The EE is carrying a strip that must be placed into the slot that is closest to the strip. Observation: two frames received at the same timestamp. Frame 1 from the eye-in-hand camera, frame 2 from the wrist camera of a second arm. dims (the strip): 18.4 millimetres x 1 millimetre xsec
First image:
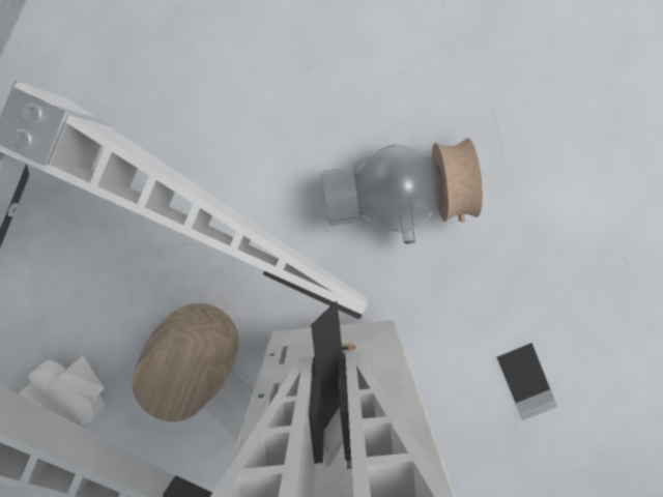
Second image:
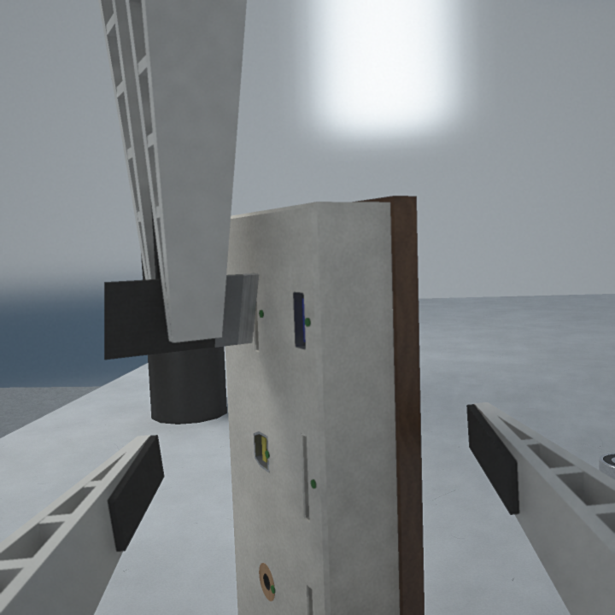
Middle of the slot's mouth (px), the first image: (349, 447)
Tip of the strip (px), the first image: (339, 446)
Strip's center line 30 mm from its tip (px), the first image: (327, 335)
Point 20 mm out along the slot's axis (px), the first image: (341, 375)
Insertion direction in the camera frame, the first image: [0.10, 0.98, 0.18]
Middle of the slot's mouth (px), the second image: (255, 312)
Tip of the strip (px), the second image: (254, 308)
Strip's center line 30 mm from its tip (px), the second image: (132, 319)
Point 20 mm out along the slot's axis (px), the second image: (178, 319)
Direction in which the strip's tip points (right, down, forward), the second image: [0.86, -0.07, 0.50]
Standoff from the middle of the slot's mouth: 1 mm
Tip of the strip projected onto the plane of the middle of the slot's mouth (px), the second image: (259, 308)
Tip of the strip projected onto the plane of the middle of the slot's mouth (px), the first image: (339, 450)
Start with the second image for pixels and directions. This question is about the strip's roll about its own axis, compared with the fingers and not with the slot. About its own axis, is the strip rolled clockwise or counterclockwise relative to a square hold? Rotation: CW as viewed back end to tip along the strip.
Clockwise
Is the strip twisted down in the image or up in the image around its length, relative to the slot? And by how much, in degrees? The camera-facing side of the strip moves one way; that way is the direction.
Down, 18 degrees
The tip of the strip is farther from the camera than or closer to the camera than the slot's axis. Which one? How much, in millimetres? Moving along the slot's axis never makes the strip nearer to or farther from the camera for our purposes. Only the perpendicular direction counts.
Closer, 3 mm
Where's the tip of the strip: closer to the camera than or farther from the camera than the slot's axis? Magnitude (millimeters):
Closer, 3 mm
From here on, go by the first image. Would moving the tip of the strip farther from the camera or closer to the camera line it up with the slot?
Farther
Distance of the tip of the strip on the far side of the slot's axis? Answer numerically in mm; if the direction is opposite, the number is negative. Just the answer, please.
-1
